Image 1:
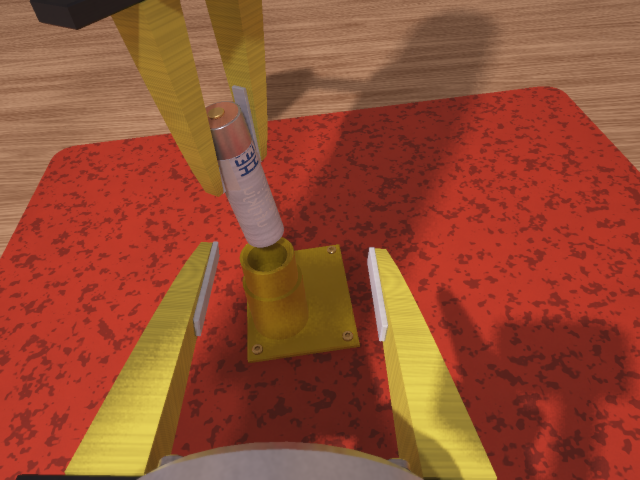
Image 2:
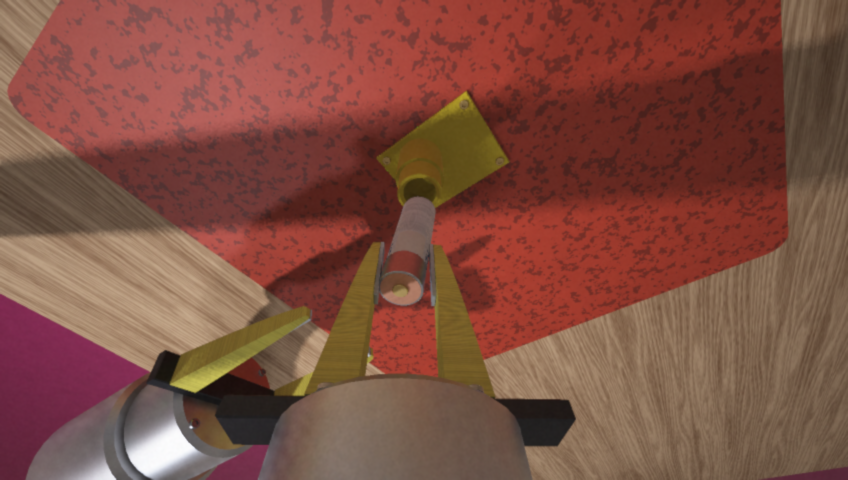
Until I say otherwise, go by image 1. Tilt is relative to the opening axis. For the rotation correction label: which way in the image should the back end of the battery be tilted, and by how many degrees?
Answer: Right, 7°
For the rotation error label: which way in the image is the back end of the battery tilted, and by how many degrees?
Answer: Left, 7°
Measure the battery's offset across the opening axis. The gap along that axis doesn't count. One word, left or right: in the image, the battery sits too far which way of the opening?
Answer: right
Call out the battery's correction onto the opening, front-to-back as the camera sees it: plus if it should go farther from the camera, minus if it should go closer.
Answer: +1.6 mm
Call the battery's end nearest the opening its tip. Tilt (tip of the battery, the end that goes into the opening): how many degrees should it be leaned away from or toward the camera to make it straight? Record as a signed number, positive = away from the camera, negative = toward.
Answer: -2°
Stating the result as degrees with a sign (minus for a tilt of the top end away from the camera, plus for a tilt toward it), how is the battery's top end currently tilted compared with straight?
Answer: +2°
